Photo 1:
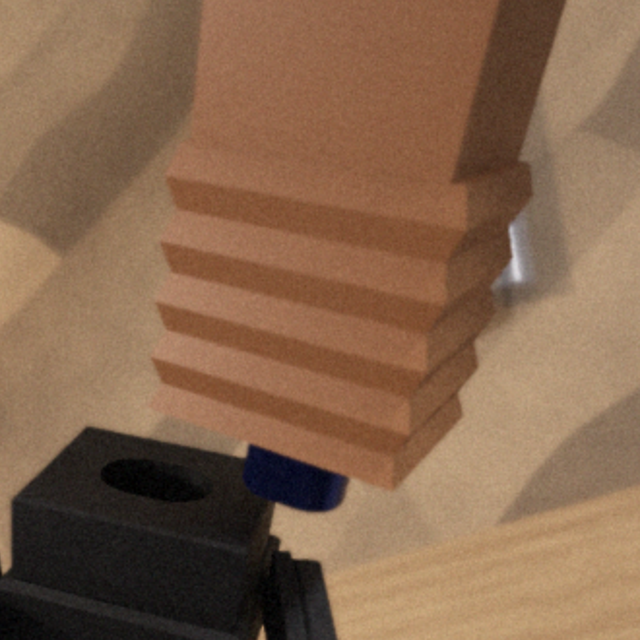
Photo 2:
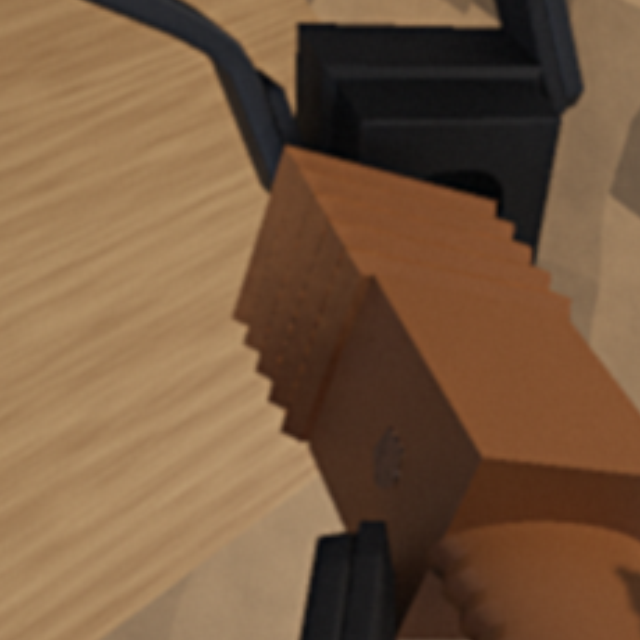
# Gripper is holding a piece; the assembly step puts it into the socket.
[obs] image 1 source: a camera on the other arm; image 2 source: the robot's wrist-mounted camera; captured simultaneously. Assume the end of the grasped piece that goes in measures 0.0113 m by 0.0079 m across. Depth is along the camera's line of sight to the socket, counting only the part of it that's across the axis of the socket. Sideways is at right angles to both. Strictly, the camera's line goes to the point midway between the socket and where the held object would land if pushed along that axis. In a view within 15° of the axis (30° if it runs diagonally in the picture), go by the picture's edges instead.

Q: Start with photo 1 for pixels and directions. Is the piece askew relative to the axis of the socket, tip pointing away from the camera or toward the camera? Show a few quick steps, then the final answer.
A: If it were straight, the piece would be seen about 65° from end-on
It's seen about 62° from end-on
Its rear end leans 65 - 62 = 3° toward the camera, so its tip points away from the camera
=> Away

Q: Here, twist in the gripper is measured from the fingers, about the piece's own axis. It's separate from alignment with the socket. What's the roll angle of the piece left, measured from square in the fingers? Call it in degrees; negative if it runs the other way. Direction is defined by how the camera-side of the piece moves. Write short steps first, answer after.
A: Across its tip, its midline runs from [249, 474] to [338, 506]
Square in the fingers, that would run from [243, 484] to [342, 495]
So it's rolled about 27° left
=> 27

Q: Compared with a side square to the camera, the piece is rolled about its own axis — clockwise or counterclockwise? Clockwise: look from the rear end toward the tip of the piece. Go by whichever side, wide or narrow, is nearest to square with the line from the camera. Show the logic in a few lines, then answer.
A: Across its tip, its midline runs from [249, 474] to [338, 506]
Square to the camera, that would run from [243, 481] to [342, 498]
So it's rolled about 20° clockwise
=> Clockwise

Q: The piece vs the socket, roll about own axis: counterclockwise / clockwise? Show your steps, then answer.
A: Across its tip, its midline runs from [249, 474] to [338, 506]
Matched to the socket, that would run from [244, 480] to [342, 500]
So it's rolled about 17° clockwise
=> Clockwise

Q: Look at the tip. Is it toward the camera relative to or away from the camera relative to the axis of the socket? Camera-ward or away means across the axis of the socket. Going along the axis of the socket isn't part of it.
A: Toward

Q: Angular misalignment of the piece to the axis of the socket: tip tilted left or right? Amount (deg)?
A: Right, 1 degree

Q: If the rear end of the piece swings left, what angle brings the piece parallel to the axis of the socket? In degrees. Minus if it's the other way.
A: -1
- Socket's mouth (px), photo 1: [156, 479]
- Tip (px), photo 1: [292, 489]
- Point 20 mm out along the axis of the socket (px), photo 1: [175, 298]
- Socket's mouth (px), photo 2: [456, 205]
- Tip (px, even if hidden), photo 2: [342, 220]
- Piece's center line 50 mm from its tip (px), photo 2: [502, 487]
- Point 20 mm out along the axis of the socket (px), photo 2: [516, 296]
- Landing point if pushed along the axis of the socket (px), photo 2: [337, 211]
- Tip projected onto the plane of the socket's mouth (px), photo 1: [288, 507]

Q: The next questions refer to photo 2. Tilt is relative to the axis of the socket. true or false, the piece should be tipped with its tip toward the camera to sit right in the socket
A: true

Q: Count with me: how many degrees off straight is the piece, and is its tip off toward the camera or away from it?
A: 2 degrees, away from the camera.
